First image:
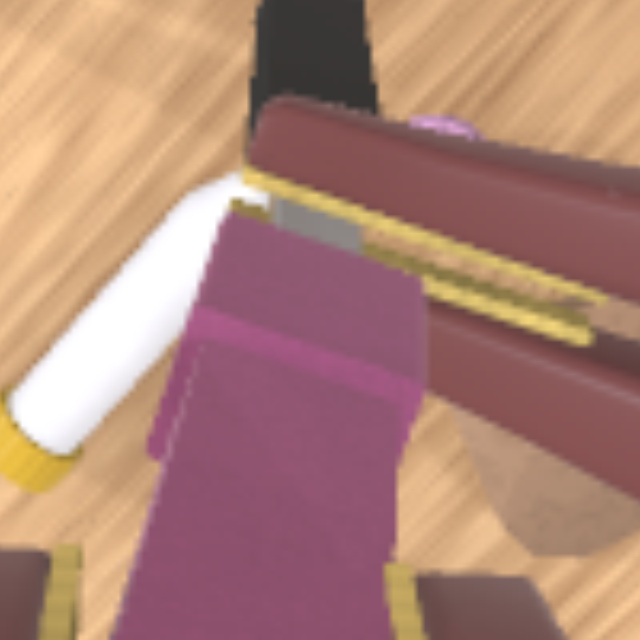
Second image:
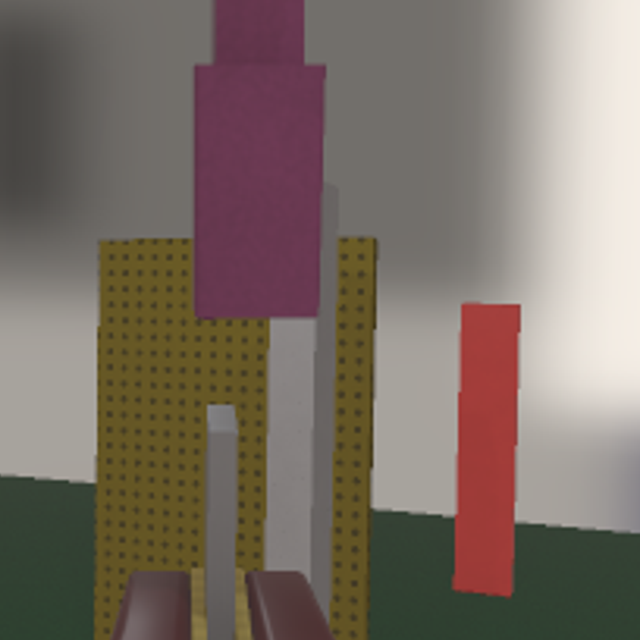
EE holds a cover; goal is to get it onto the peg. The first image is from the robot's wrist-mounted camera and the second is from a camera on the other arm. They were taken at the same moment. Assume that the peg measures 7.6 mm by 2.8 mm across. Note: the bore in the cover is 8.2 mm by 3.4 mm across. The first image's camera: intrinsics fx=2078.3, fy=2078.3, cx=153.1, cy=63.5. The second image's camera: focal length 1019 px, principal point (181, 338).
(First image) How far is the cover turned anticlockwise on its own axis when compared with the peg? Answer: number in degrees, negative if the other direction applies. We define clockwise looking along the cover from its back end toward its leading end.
0
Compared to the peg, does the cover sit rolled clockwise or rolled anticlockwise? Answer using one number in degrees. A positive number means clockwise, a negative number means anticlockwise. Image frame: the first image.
0
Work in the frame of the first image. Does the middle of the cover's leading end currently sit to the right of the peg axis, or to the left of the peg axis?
left
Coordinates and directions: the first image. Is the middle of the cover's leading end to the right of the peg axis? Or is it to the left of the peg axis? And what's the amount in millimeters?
1.2 mm left
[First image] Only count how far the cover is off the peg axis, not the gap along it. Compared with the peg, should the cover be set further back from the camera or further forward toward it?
Further back
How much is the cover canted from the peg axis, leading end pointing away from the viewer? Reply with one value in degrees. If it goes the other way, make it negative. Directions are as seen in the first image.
+1
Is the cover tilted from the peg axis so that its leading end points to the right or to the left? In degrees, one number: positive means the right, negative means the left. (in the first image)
+3
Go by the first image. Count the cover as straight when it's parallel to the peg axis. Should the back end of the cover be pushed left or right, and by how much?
Right, 3°
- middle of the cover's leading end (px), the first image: (302, 309)
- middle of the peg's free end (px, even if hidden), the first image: (317, 302)
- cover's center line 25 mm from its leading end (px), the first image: (280, 436)
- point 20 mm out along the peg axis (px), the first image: (320, 397)
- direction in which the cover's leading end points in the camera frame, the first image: [0.13, -0.22, 0.97]
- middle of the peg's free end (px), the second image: (221, 416)
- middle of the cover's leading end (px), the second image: (251, 303)
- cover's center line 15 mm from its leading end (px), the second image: (253, 148)
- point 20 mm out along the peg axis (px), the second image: (223, 215)
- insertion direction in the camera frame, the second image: [0.00, 0.96, 0.27]
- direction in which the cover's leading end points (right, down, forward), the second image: [0.00, 0.98, 0.21]
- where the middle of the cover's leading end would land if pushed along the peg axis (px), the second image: (249, 408)
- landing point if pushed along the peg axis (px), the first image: (301, 262)
